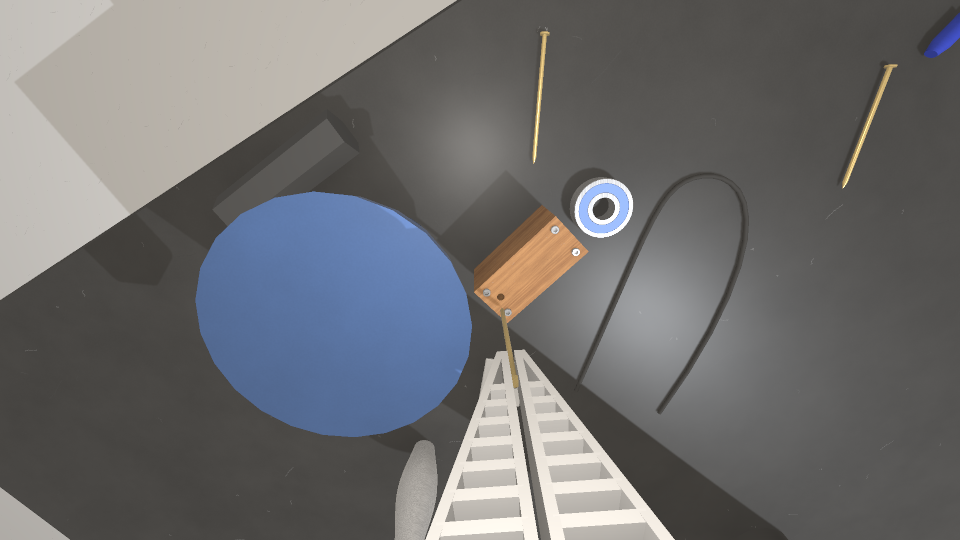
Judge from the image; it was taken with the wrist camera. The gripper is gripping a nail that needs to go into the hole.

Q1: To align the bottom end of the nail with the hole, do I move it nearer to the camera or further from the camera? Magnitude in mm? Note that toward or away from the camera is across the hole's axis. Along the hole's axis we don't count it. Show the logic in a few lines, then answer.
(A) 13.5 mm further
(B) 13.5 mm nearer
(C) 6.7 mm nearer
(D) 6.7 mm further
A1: Leading end at (501, 307), hole at (500, 297)
Gap along the axis ≈ 1.3 mm
Pushed straight in, it lands at (501, 307)
Its miss has a component of 10.0 px further from the camera
Scale that way ≈ 1.5 px/mm
Offset = 10.0 / 1.5 = 6.7 mm
=> C
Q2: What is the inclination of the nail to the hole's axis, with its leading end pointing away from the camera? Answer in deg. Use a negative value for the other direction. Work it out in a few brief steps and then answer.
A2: If it were straight, the nail would be seen about 25° from end-on
It's seen about 25° from end-on
Its rear end leans 25 - 25 = 0°
=> 0
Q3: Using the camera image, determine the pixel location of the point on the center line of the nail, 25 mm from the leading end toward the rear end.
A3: (505, 327)
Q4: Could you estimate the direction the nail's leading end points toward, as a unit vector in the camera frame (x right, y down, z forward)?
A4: [-0.02, -0.32, 0.95]
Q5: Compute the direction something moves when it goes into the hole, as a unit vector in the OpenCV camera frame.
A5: [-0.02, -0.32, 0.95]
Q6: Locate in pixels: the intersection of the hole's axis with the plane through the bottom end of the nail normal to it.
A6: (500, 297)
